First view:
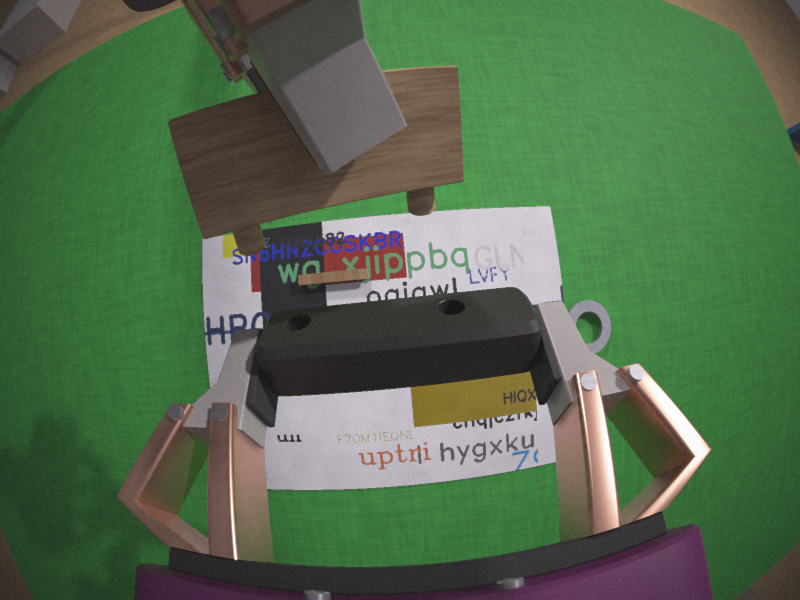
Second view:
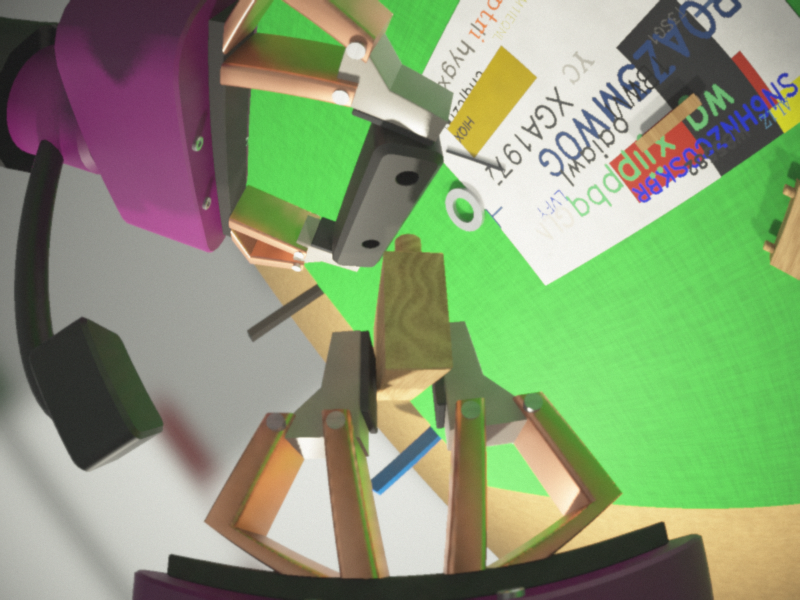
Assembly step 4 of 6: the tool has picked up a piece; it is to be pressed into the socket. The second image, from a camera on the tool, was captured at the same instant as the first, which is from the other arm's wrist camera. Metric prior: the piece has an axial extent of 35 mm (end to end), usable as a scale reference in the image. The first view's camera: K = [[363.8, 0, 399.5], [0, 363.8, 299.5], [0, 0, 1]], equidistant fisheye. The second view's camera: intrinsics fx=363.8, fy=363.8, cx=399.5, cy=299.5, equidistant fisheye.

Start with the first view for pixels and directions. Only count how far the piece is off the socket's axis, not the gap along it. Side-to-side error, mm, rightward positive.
-5.0 mm
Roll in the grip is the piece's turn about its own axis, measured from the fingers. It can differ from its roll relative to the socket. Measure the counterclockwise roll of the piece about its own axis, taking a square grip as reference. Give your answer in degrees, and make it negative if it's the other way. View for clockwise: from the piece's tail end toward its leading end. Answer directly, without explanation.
-9
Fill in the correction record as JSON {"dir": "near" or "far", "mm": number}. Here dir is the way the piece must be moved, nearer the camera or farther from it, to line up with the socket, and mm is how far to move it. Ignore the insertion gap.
{"dir": "near", "mm": 1.6}
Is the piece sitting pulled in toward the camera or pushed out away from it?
Pushed out away from the camera, 1.6 mm.
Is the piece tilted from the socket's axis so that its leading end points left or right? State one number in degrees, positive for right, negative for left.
1
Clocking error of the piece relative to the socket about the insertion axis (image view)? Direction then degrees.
CCW 13 deg
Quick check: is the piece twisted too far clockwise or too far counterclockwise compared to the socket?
counterclockwise
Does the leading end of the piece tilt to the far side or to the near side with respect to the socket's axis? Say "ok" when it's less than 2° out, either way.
far side
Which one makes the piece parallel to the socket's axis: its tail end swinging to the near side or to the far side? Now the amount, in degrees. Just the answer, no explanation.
3° to the far side
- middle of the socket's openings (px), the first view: (373, 314)
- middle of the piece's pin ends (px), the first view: (338, 229)
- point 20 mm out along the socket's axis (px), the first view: (362, 246)
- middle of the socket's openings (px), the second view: (386, 215)
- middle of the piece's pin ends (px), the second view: (399, 274)
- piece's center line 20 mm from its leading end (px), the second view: (401, 338)
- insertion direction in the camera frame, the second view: [-0.07, -0.94, 0.34]
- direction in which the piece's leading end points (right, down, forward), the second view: [-0.03, -0.93, 0.37]
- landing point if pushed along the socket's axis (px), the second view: (393, 207)
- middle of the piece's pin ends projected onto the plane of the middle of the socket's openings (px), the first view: (354, 314)
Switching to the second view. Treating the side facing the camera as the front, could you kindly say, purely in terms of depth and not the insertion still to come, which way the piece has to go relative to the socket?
Toward the back
